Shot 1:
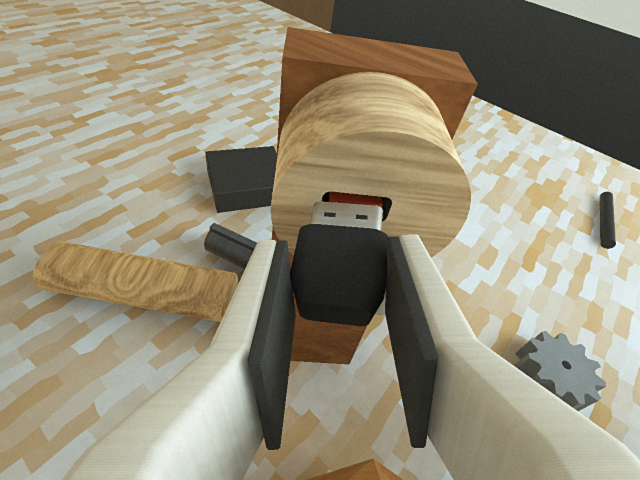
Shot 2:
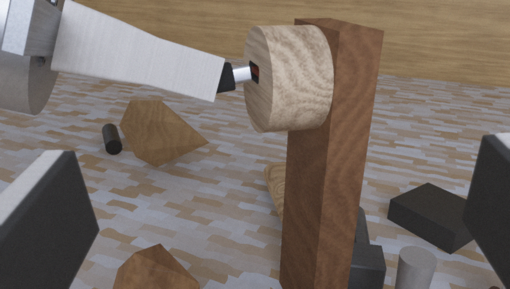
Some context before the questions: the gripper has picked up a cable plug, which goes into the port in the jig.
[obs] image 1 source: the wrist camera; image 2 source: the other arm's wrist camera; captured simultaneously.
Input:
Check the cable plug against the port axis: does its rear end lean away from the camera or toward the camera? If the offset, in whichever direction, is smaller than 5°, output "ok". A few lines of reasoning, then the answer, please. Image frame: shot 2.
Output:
If it were straight, the cable plug would be seen about 75° from end-on
It's seen about 84° from end-on
Its rear end leans 84 - 75 = 9° away from the camera, so its tip points toward the camera
Final answer: away

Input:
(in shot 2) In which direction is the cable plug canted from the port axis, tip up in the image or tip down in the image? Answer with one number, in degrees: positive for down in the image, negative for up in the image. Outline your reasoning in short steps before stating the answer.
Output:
Tip at [249, 72]
10 mm back along its center line: [228, 76]
If it were straight, that would be at [228, 73]
The difference has a component of 3.0 px down in the image
At about 2.19 px/mm, that's 3.0 / 2.19 = 1.4 mm
Its rear end leans asin(1.4 / 10) = 8° that way, so its tip points up in the image
Final answer: -8

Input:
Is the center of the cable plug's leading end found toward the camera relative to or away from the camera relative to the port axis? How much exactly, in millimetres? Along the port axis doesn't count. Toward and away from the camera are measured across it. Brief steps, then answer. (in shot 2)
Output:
Shot 2: tip at [249, 72], port at [253, 72]
Shot 1: tip at [347, 213], port at [355, 207]
Let g be the gap along the axis, d the offset away from shot 2's camera, and s the offset downward in shot 2
s ≈ 0.0 mm
In shot 2 it looks 2.2 mm out along the axis: 0.96 g + 0.28 d = 2.2
In shot 1 it looks -1.9 mm across the axis (right is positive): -1.0 d - 0.04 s = -1.9
Solving: g = 1.7 mm, d = 1.9 mm
Final answer: away, 1.9 mm

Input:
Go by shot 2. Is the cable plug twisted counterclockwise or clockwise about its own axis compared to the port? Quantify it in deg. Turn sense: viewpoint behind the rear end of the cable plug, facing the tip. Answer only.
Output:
counterclockwise, 11°

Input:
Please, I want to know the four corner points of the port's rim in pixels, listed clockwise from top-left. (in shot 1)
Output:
[323, 190], [394, 198], [385, 223], [318, 216]

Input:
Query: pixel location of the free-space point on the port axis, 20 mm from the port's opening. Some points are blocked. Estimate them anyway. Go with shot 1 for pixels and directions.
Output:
[361, 274]

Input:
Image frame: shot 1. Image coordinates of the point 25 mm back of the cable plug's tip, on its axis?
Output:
[334, 311]

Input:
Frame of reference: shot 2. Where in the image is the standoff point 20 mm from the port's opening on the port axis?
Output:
[211, 73]

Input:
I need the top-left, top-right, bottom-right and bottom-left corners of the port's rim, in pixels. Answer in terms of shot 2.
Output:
[249, 59], [259, 66], [258, 85], [248, 76]

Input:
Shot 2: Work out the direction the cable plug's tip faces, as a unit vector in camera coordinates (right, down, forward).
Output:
[0.98, -0.20, 0.08]

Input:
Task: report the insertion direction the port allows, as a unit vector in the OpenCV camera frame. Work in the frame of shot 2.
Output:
[0.96, -0.09, 0.27]

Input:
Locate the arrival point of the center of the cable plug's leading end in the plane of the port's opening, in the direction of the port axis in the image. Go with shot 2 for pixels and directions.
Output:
[252, 72]

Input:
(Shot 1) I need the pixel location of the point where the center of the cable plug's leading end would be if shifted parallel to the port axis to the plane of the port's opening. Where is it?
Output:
[347, 208]
